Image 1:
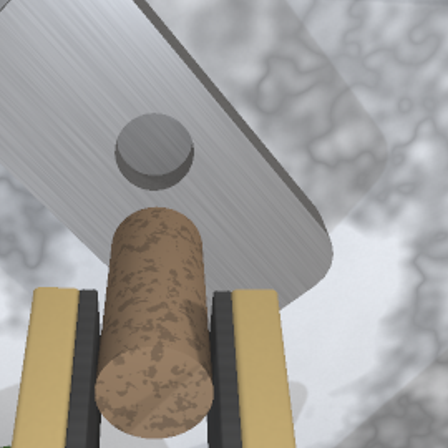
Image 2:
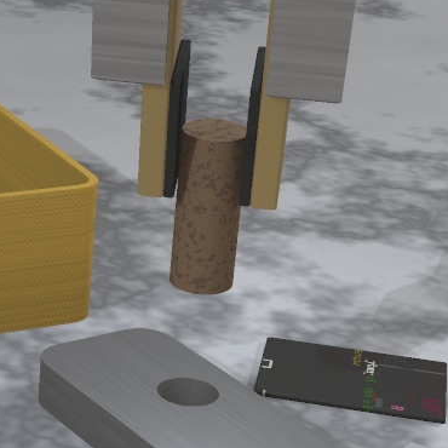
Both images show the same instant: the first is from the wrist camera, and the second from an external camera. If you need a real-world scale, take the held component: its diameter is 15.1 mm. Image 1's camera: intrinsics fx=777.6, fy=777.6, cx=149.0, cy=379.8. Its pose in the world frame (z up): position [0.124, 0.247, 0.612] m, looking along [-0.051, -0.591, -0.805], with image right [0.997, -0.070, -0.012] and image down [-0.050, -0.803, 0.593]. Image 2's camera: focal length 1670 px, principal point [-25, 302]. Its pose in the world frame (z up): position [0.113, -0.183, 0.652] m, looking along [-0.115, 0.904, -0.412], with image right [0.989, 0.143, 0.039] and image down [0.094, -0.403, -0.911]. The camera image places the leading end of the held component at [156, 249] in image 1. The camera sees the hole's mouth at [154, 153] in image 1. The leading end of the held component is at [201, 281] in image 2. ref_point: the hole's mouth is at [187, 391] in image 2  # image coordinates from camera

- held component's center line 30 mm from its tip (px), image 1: [154, 356]
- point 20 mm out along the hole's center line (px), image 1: [153, 194]
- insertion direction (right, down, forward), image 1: [0.01, -0.59, 0.80]
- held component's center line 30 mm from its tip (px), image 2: [212, 163]
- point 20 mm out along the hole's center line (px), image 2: [195, 319]
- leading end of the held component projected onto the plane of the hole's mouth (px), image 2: [188, 400]
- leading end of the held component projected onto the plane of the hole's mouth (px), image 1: [157, 175]
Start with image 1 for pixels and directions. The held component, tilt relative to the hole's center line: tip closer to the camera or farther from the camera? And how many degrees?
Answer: closer, 1.7°
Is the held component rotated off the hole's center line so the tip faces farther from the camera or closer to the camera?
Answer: closer
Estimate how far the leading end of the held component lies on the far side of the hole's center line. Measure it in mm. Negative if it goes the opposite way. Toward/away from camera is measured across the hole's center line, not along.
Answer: 4
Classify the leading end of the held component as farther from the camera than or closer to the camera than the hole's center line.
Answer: farther
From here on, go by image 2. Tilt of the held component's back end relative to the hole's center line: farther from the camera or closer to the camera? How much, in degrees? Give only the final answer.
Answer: closer, 1.7°
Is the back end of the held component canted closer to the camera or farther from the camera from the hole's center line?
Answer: closer
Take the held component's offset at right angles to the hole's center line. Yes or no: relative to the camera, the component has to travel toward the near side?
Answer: No
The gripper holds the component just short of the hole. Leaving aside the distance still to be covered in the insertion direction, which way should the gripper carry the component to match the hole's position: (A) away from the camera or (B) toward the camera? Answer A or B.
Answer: A
